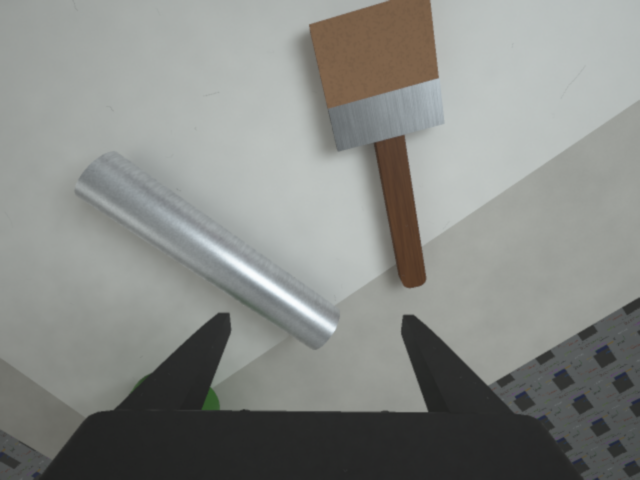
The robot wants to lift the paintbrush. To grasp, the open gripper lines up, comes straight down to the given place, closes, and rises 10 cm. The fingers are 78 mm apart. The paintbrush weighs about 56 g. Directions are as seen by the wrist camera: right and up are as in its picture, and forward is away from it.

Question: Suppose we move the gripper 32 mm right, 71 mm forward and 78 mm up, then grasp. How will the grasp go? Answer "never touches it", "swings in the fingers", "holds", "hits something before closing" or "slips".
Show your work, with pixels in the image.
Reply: Open fingertips: [307, 179] and [422, 181]
Their height above the table: 5 mm
Way in: clear.
The fingers overlap it by 7 mm from their tips.
Width at the pads: 17 mm
Once gripped, the pads press on it head-on.
Weight: about 56 g
Center of mass: [386, 128], 35 mm horizontally from the middle of where it's gripped
The pads can hold that.
Answer: holds
